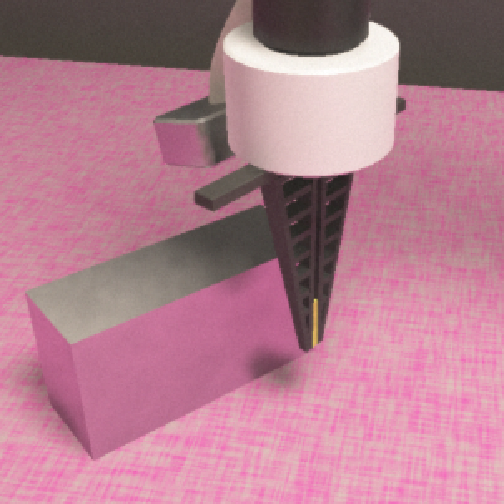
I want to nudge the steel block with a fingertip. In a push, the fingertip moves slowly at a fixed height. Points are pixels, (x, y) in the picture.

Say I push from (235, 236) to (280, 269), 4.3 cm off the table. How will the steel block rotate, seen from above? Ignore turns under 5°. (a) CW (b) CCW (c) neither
a
